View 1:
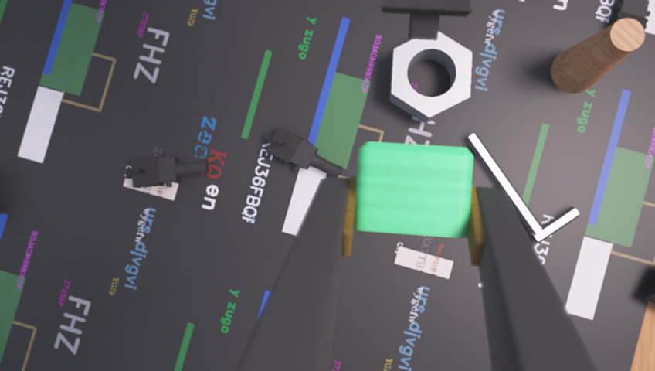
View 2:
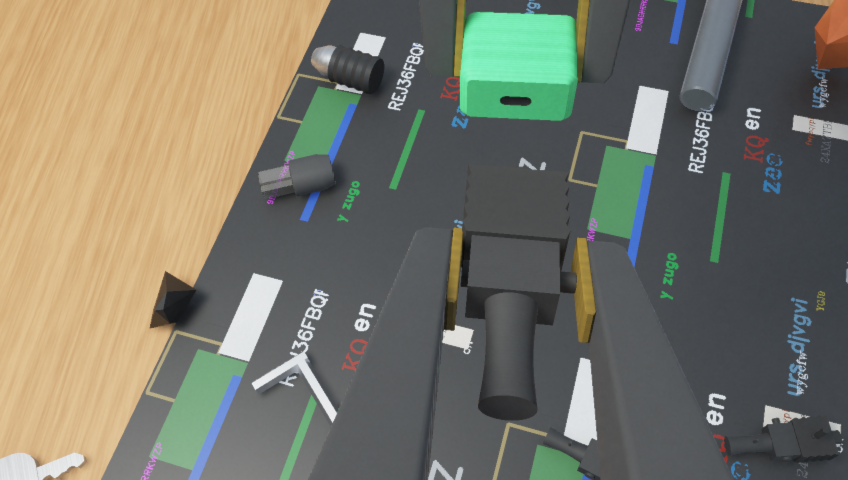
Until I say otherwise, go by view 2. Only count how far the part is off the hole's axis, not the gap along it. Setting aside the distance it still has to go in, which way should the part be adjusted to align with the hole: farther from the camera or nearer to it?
Farther
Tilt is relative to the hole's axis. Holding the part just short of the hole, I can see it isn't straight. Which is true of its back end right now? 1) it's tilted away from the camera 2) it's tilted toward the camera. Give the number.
2
